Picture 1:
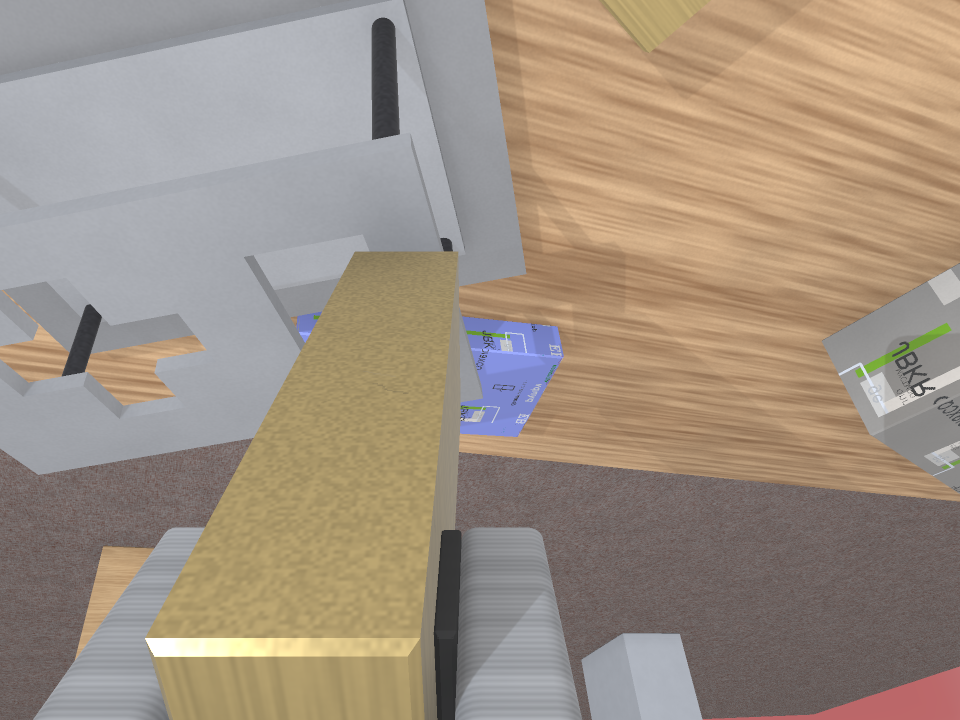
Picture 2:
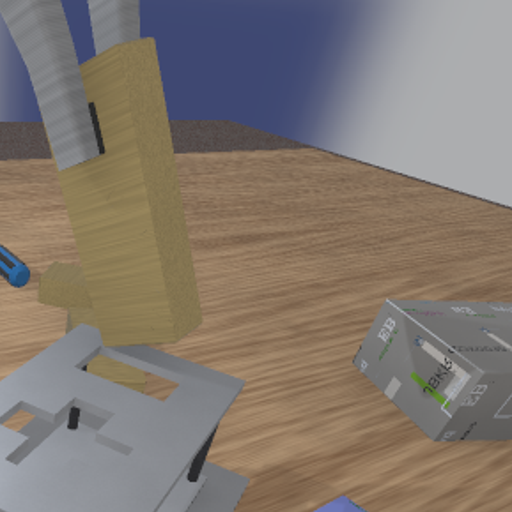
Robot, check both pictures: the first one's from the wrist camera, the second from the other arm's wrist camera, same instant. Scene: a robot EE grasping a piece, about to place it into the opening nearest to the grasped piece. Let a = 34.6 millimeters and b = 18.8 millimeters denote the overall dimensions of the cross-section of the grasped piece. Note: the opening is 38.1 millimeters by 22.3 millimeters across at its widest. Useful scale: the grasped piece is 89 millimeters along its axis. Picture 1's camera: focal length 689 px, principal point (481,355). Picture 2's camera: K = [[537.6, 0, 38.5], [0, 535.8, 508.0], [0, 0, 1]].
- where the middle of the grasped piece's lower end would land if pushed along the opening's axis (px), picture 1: (409,301)

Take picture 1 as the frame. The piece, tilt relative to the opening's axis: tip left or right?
right

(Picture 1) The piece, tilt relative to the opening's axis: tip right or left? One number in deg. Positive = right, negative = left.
8
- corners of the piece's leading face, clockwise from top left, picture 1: (360,254), (454,254), (456,409), (372,409)

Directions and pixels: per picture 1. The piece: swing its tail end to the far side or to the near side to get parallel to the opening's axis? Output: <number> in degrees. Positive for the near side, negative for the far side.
-25

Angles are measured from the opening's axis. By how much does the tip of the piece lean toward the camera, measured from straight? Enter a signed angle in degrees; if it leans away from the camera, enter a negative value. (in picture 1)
-25°
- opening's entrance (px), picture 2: (130,371)

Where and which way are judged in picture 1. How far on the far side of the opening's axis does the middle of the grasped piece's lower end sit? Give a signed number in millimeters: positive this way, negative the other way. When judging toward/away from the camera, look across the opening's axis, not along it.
-4
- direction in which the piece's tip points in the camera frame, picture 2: [0.32, 0.81, 0.49]
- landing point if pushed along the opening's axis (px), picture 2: (146,357)

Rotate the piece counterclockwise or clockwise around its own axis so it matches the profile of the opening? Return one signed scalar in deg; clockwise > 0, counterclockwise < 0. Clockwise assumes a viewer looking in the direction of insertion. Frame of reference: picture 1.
-10
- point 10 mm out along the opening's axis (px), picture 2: (135,348)
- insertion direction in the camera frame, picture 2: [-0.08, 0.71, 0.70]
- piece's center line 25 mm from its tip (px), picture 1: (397,400)
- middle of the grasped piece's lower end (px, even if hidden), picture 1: (411,336)
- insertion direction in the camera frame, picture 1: [-0.10, -0.79, 0.61]
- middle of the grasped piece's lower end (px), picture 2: (151,336)
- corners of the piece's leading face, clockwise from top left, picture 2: (106,347), (131,330), (200,324), (176,342)
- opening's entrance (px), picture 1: (336,313)
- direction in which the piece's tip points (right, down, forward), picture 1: [0.00, -0.44, 0.90]
